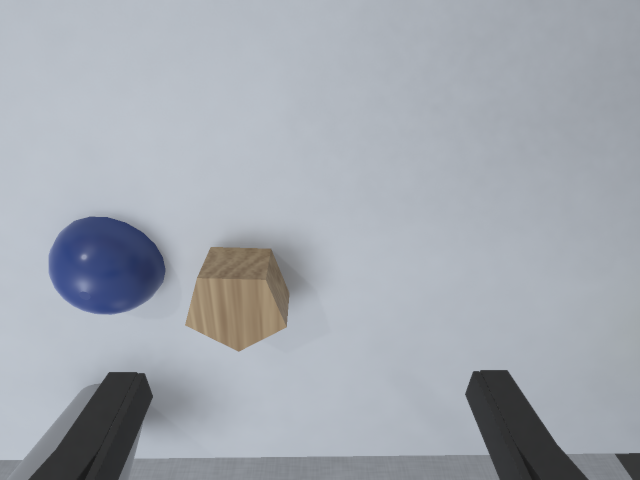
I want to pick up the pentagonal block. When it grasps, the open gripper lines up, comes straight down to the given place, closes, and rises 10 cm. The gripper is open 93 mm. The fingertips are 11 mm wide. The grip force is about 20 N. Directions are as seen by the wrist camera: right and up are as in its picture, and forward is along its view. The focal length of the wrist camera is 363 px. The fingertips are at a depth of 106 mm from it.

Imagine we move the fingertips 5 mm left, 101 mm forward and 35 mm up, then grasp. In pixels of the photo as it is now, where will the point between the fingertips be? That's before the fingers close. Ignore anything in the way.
(306, 252)

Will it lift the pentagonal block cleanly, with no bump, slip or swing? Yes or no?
No
